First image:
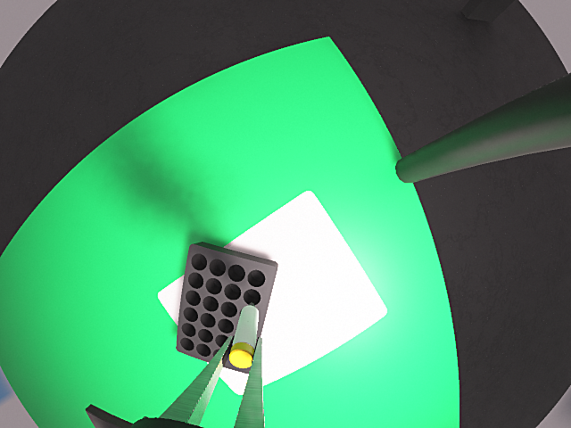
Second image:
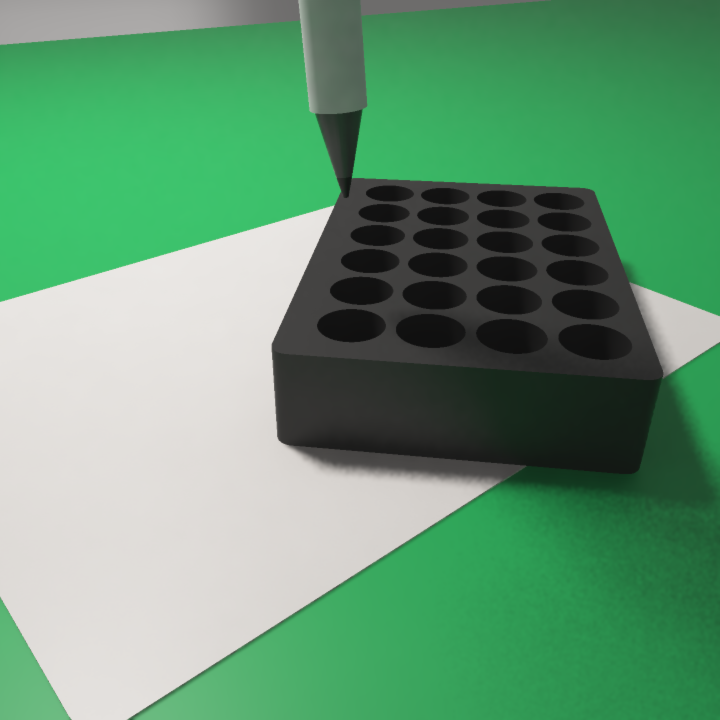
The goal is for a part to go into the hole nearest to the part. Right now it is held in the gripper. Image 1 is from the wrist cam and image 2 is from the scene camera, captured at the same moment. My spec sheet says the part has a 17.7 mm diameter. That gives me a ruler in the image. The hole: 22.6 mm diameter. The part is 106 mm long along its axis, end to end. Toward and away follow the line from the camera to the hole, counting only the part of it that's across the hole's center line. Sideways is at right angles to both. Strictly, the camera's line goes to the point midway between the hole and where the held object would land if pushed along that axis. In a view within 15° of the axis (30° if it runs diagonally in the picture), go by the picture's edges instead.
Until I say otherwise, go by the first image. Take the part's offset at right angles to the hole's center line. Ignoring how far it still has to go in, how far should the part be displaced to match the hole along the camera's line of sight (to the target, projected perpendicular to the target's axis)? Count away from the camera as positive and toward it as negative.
+9 mm
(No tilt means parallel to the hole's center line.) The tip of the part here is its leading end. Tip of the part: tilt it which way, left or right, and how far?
5° to the right
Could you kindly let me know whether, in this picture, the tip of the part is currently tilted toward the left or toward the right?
The tip is tilted toward the left.
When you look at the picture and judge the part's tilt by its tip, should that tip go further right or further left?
The tip should go further right.
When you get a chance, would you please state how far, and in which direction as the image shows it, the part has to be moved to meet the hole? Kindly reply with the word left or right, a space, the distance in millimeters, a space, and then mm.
left 3 mm
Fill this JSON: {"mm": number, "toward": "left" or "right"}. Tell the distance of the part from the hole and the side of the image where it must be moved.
{"mm": 3, "toward": "left"}
